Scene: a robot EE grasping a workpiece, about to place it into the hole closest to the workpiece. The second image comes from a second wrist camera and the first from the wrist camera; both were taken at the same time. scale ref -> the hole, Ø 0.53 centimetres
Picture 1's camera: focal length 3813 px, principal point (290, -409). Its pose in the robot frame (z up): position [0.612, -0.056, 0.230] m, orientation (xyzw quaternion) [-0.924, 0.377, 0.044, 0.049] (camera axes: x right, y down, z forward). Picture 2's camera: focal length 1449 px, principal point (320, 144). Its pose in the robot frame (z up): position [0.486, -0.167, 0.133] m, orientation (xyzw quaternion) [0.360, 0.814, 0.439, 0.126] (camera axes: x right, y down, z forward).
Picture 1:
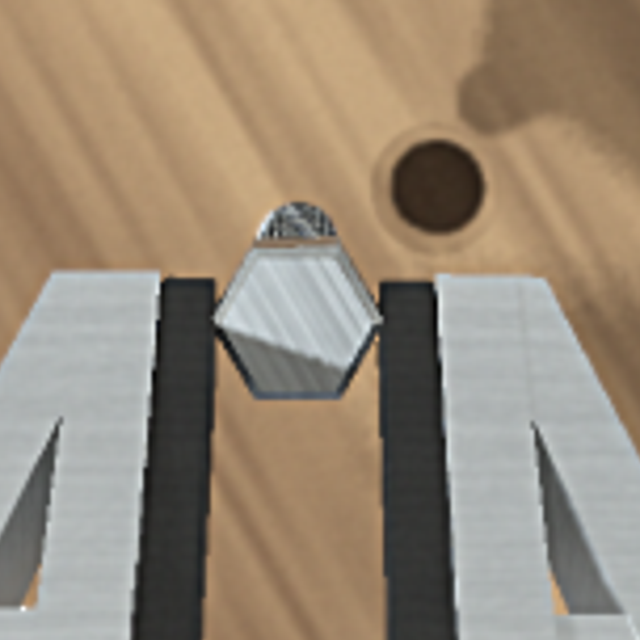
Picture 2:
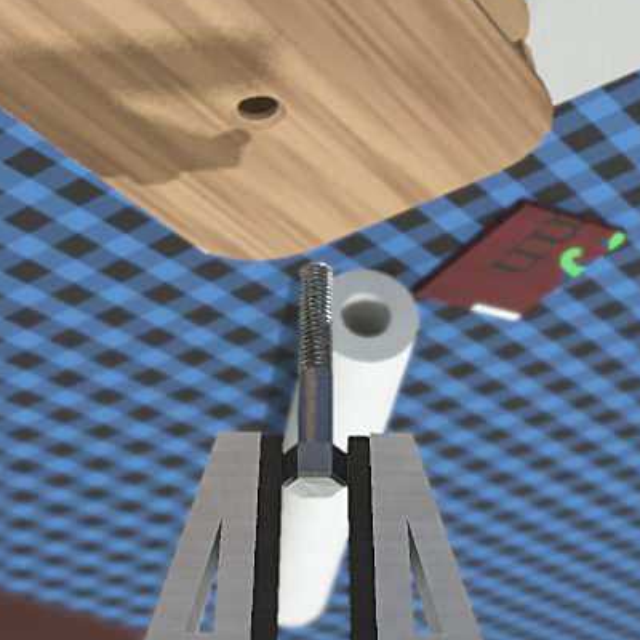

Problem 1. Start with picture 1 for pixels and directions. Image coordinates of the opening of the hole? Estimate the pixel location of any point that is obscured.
(436, 189)

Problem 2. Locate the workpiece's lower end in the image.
(298, 241)

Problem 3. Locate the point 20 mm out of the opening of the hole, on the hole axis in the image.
(403, 228)

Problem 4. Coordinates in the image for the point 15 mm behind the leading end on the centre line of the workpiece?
(297, 284)

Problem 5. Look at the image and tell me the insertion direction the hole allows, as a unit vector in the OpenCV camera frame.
[0.12, 0.06, 0.99]

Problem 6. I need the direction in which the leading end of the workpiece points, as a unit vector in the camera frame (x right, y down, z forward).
[0.00, 0.04, 1.00]

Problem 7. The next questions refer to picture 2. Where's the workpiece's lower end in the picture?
(316, 270)

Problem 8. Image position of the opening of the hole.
(258, 113)

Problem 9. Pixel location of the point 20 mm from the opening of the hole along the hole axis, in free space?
(273, 247)

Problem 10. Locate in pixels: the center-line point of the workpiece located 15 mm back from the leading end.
(315, 385)

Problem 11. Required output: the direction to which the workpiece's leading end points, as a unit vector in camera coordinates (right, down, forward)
[0.00, -0.80, 0.60]

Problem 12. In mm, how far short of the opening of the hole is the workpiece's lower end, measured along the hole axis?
23.9 mm

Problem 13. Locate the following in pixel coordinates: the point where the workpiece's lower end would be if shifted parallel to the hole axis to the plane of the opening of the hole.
(295, 108)

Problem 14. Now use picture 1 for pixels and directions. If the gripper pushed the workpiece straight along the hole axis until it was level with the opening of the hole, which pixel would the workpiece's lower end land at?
(349, 193)

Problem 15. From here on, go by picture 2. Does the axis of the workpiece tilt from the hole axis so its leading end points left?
No

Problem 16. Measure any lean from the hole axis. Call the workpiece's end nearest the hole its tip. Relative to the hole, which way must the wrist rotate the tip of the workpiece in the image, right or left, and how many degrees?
Left, 7 degrees

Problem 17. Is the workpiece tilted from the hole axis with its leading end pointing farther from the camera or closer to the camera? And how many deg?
1° farther

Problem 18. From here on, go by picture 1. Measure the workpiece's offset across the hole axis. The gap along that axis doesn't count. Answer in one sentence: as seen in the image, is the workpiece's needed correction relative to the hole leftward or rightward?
Its needed correction is rightward.

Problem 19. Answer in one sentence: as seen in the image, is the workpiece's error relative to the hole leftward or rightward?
Its error is leftward.
